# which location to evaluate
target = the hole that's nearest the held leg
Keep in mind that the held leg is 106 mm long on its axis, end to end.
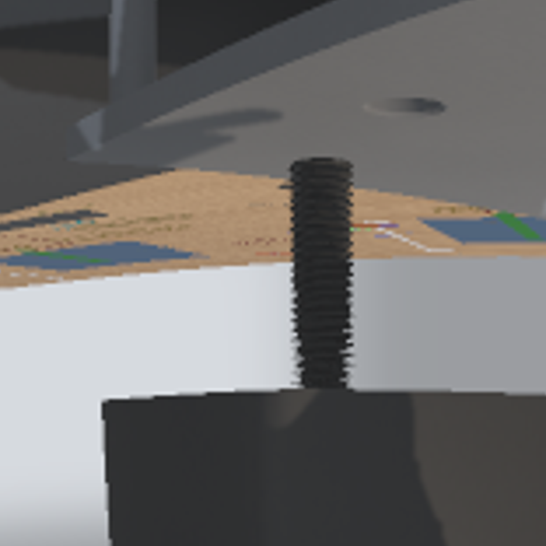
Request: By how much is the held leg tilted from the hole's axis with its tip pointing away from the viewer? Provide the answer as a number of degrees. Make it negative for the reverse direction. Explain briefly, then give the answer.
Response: If it were straight, the held leg would be seen about 78° from end-on
It's seen about 77° from end-on
Its tail end leans 78 - 77 = 1° toward the viewer, so its tip points away from the viewer
Final answer: 1
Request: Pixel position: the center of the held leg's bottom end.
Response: (321, 164)
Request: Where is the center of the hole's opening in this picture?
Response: (405, 107)
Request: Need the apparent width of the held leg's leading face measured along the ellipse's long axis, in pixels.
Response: 63 px
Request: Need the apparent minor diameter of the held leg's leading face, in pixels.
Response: 13 px
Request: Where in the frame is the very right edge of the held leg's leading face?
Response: (353, 163)
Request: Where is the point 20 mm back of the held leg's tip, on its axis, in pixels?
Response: (323, 373)
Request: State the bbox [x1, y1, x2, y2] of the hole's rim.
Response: [367, 98, 442, 116]
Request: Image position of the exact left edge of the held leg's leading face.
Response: (289, 164)
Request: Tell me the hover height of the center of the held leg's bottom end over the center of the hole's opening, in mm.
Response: 5.7 mm
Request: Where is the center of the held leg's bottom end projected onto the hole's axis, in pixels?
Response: (405, 165)
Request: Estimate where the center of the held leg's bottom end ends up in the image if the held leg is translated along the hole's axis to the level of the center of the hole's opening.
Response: (321, 106)
